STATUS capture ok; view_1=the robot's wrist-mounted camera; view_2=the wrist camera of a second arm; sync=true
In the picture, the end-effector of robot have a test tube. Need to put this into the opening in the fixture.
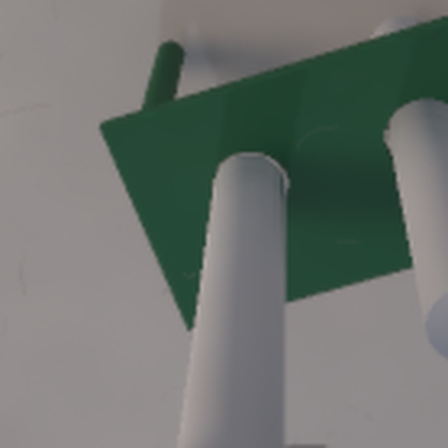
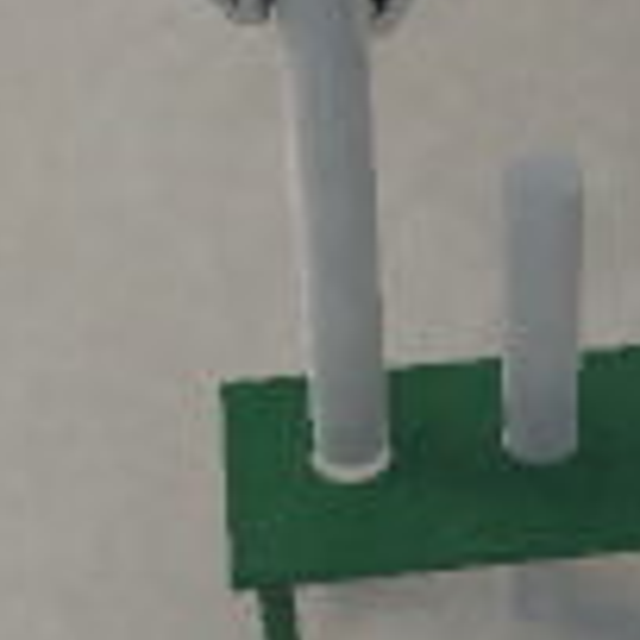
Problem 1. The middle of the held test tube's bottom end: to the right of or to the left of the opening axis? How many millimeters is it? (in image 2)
Right, 0.3 mm
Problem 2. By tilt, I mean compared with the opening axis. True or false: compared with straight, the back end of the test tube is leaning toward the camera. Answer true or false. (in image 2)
false
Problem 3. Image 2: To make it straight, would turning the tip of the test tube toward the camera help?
No
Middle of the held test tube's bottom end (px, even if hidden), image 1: (249, 183)
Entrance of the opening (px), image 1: (249, 187)
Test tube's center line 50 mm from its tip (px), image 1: (237, 369)
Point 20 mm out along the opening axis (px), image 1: (245, 256)
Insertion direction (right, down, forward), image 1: [-0.01, -0.45, 0.89]
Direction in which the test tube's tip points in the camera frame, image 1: [-0.01, -0.40, 0.92]
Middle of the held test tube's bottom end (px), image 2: (351, 443)
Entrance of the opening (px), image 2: (350, 450)
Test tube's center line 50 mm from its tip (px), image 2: (332, 163)
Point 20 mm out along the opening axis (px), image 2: (341, 353)
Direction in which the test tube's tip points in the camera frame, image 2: [-0.03, 0.68, 0.74]
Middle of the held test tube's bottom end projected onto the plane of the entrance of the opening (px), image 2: (351, 445)
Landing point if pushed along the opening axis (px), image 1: (249, 182)
